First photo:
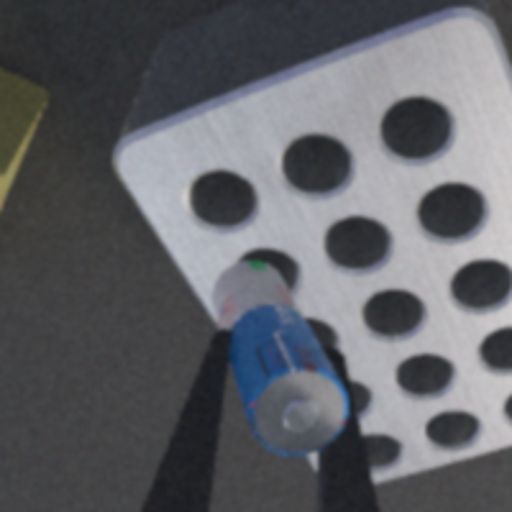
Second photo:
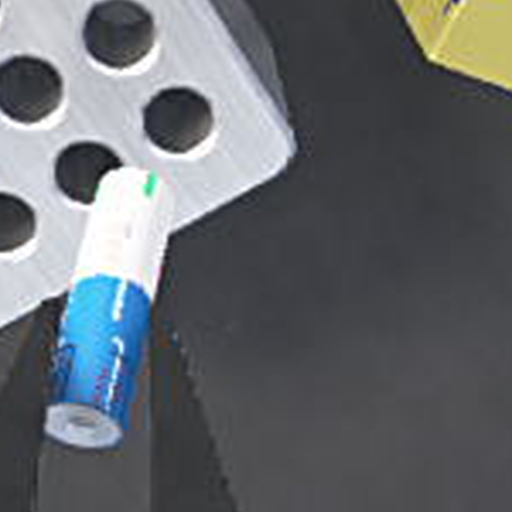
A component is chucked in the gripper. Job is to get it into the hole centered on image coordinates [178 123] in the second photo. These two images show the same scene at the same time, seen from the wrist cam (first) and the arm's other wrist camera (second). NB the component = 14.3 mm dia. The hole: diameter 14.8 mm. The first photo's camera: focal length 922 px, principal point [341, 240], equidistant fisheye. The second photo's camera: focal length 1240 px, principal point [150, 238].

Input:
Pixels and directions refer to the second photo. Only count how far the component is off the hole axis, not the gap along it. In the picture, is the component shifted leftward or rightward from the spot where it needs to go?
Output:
It's shifted leftward.

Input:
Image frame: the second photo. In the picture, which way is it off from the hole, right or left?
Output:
left

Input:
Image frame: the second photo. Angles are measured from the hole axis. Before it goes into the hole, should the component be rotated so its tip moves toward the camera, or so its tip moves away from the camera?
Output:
It should be rotated so its tip moves away from the camera.

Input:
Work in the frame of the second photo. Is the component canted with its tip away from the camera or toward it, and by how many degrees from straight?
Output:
Tip toward the camera, 22°

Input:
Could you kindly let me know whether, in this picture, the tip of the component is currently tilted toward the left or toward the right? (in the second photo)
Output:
The tip is tilted toward the right.
